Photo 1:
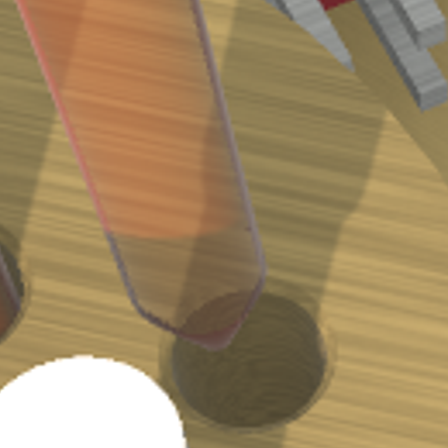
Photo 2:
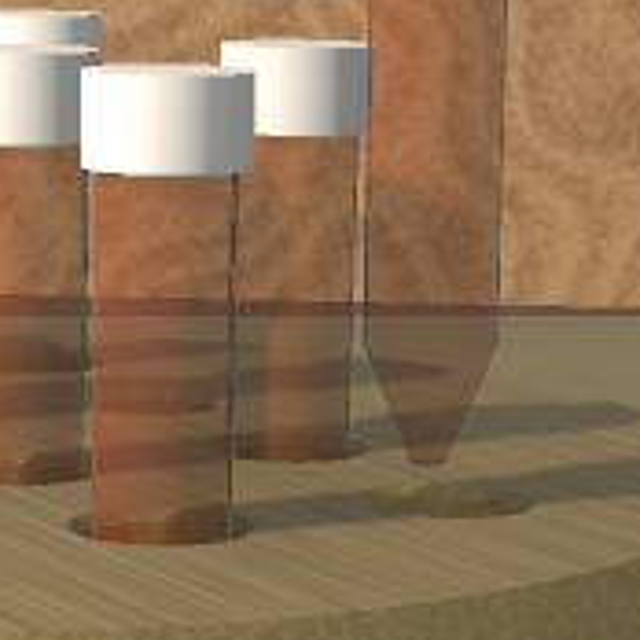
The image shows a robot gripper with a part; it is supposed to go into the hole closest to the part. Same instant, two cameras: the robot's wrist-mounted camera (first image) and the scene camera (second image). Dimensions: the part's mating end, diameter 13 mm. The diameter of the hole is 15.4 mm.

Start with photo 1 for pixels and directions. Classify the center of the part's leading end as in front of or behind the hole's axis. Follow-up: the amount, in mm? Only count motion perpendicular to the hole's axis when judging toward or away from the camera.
Behind, 0.8 mm
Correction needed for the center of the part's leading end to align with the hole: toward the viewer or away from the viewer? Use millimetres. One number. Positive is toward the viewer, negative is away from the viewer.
0.8
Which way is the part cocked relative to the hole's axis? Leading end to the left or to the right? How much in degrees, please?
Right, 2 degrees
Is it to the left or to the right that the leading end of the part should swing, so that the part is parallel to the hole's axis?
Left
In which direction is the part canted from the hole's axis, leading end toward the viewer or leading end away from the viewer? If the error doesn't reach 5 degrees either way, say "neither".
neither
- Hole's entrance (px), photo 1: (247, 352)
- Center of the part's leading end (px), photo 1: (215, 335)
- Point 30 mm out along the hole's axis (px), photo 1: (211, 184)
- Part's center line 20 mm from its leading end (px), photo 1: (180, 223)
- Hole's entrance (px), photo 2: (445, 500)
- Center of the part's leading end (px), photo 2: (427, 463)
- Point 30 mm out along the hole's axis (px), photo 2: (459, 187)
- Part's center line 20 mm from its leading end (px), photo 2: (432, 256)
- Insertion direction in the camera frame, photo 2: [-0.01, 0.95, 0.30]
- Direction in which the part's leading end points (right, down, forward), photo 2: [0.00, 0.97, 0.26]
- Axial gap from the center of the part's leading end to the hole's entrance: 3.2 mm
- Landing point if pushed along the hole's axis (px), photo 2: (426, 495)
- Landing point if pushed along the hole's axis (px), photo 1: (219, 351)
